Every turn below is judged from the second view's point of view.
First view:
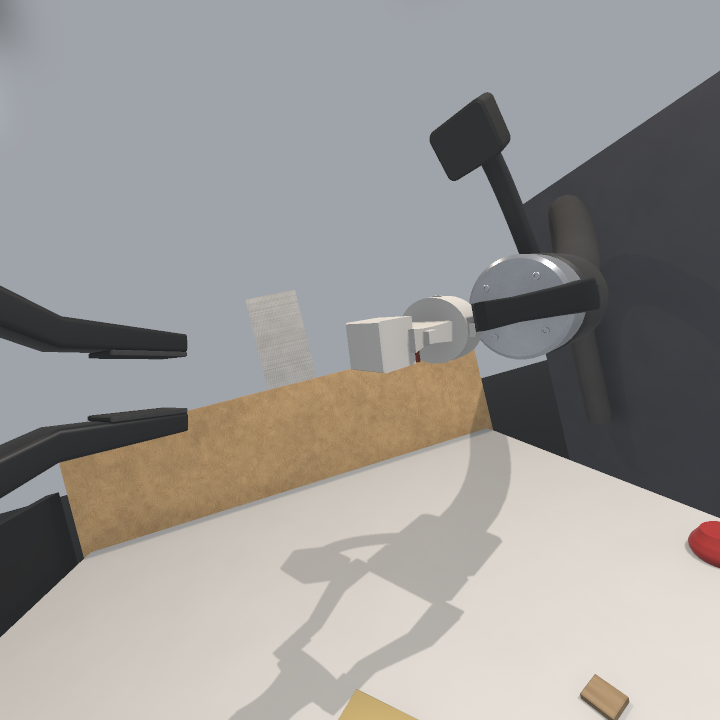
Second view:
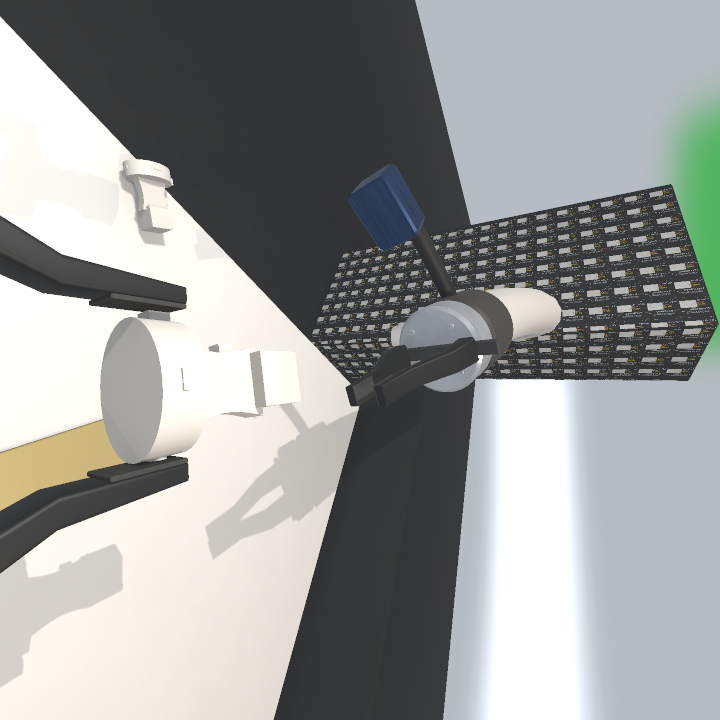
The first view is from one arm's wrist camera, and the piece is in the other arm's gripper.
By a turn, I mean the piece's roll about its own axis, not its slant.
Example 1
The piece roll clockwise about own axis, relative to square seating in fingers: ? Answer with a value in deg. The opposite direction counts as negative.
-7
